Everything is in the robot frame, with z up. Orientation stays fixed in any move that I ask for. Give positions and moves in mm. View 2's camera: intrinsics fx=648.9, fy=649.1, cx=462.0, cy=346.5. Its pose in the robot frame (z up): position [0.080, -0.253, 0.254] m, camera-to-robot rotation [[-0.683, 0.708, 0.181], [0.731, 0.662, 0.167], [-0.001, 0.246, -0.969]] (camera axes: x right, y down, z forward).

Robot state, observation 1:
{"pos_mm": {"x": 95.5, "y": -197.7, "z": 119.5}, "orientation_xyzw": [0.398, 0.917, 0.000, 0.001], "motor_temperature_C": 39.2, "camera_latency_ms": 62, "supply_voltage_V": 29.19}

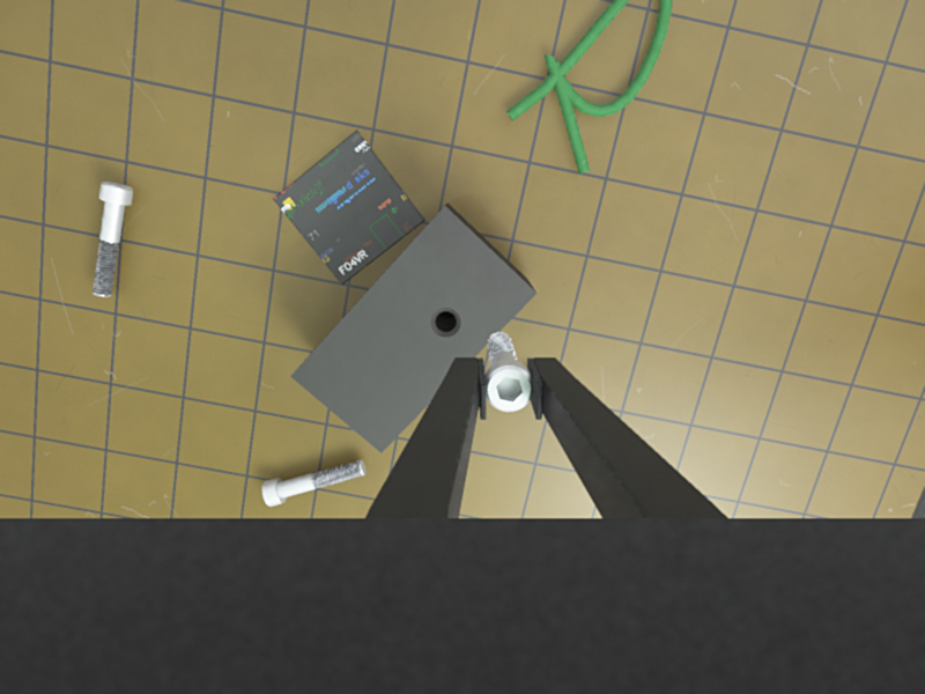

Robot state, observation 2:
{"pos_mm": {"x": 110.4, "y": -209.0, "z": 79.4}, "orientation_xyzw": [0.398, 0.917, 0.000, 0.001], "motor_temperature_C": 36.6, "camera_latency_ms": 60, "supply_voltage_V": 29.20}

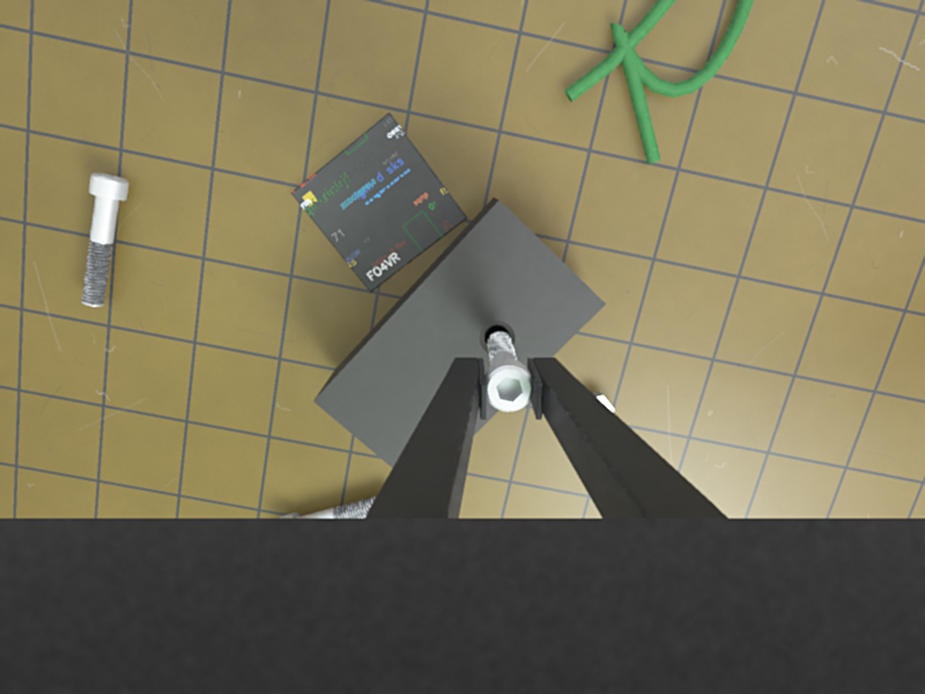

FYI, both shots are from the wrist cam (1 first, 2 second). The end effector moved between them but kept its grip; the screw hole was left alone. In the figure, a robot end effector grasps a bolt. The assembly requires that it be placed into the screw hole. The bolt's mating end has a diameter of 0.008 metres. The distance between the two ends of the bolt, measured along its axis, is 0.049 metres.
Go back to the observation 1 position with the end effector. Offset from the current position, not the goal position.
{"x": -14.9, "y": 11.3, "z": 40.1}
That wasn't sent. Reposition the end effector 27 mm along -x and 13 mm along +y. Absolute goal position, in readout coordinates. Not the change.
{"x": 83.4, "y": -196.0, "z": 79.4}
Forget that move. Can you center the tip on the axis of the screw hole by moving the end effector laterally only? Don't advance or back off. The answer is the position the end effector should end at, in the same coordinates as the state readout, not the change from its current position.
{"x": 110.6, "y": -209.3, "z": 79.4}
